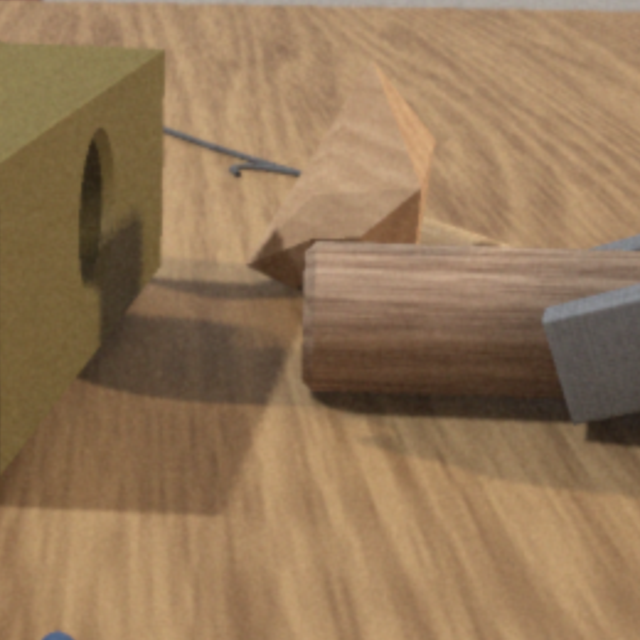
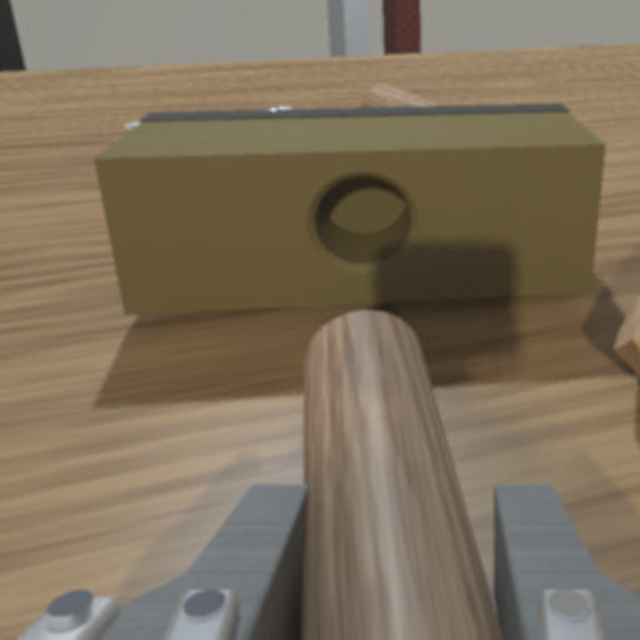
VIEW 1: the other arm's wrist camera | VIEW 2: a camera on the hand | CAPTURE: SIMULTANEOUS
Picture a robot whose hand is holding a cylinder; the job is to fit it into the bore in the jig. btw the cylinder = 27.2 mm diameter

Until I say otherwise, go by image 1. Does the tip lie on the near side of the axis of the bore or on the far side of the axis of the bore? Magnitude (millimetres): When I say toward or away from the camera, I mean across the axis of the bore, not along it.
4 mm to the far side
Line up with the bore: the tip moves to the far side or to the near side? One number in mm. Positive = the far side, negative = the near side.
-4
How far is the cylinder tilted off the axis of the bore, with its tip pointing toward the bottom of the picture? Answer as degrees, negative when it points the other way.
+1.6
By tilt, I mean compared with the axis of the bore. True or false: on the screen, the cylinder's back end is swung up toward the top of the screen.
True
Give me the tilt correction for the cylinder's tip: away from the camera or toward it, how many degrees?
Away from the camera, 5.2°
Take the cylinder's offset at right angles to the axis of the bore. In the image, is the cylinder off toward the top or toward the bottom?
Bottom
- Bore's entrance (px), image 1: [97, 214]
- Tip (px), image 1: [303, 315]
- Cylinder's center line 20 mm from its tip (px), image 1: [413, 319]
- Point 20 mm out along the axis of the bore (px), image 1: [205, 220]
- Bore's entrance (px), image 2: [363, 224]
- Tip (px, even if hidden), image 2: [363, 356]
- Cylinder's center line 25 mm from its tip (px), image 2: [373, 431]
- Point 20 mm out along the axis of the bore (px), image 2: [362, 256]
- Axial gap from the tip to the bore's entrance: 38 mm
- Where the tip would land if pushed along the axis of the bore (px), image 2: [364, 275]
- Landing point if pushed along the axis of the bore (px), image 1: [96, 302]
